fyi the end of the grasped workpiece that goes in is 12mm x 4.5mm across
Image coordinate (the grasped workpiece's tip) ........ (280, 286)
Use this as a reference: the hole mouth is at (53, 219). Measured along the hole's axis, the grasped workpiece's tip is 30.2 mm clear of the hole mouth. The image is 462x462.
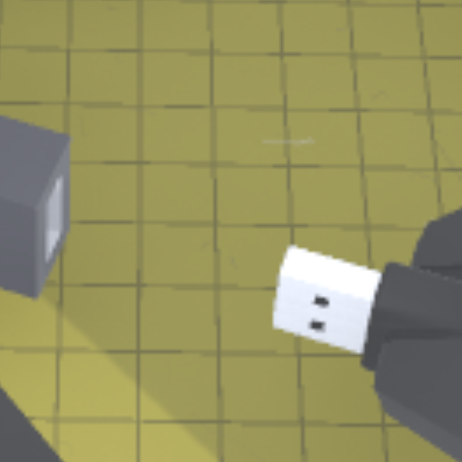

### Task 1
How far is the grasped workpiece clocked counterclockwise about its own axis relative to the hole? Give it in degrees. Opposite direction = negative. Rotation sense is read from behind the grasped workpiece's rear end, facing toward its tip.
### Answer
0
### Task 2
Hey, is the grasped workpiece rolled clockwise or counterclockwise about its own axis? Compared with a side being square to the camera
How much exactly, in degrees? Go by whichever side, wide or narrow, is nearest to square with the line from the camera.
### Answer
35 degrees clockwise
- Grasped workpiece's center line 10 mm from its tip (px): (357, 309)
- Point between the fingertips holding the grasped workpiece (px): (401, 315)
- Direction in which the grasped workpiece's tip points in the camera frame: [-0.94, -0.27, 0.19]
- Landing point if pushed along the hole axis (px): (53, 218)
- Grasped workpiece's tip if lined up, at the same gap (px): (280, 287)
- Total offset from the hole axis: 0.2 mm
